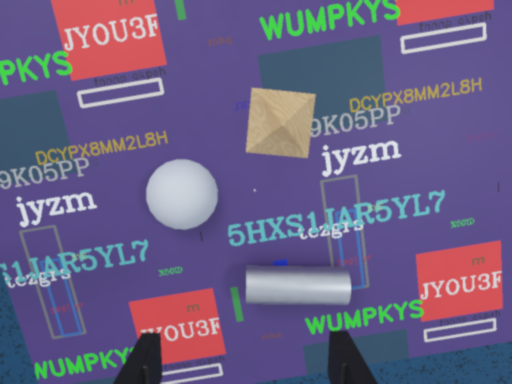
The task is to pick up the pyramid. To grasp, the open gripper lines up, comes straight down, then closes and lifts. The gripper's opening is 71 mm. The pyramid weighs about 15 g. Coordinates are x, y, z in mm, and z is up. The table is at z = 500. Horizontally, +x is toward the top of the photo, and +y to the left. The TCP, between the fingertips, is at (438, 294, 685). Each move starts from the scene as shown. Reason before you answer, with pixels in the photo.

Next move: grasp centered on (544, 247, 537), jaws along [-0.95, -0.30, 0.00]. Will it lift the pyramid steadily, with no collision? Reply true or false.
Open fingertips: (292, 59) and (318, 150)
Their height above the table: 37 mm
Way in: clear.
Between the pads: nothing. They close 19 mm short of it.
Answer: false

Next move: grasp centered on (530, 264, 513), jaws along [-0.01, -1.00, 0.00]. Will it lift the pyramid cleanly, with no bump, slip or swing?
Open fingertips: (238, 124) and (323, 124)
Their height above the table: 13 mm
Way in: clear.
The fingers overlap it by 10 mm from their tips.
They meet a corner or a slope.
That's too steep for friction to hold.
Answer: No
